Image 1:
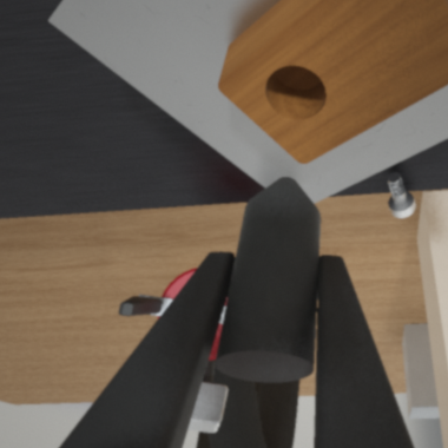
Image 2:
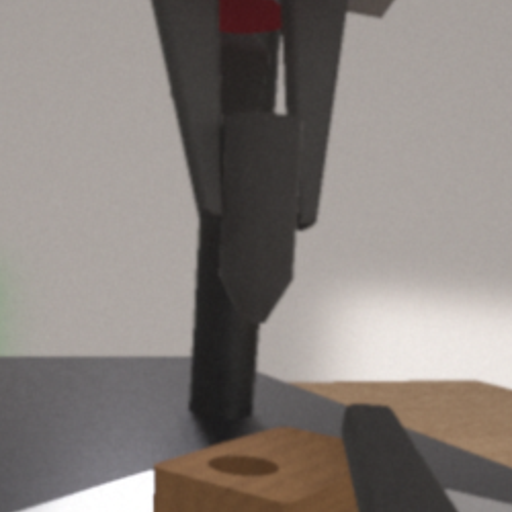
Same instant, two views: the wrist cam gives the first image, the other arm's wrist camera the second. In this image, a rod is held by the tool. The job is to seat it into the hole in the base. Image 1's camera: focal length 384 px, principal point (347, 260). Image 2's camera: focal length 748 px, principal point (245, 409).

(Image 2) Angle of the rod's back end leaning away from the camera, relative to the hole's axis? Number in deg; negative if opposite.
+2.0
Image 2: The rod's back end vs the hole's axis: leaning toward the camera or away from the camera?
Away
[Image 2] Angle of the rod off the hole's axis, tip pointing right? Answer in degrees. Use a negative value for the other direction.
+1.3
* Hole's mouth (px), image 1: (296, 94)
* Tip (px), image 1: (287, 184)
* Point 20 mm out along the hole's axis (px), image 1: (293, 126)
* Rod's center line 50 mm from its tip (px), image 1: (271, 312)
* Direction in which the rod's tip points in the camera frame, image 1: [0.00, -0.83, 0.56]
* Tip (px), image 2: (253, 322)
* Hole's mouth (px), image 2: (243, 465)
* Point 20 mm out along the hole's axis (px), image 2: (247, 410)
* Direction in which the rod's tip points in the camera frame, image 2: [-0.05, 0.98, 0.17]
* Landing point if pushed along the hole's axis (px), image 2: (243, 465)
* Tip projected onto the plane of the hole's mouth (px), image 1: (295, 94)
